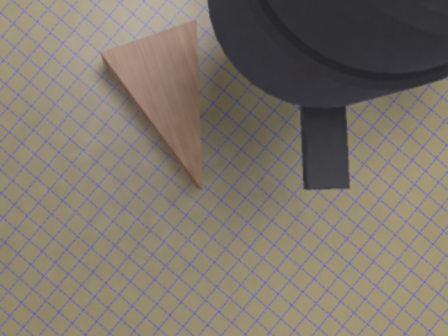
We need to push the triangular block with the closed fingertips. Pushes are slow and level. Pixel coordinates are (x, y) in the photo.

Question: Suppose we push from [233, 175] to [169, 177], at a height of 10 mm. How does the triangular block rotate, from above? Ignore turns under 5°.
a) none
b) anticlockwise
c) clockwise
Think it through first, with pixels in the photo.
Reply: In the photo, it goes mostly left.
The center of mass is at [164, 90].
The push's line passes below the center of mass.
Pushing left, below the center of mass, turns it clockwise.
Answer: c
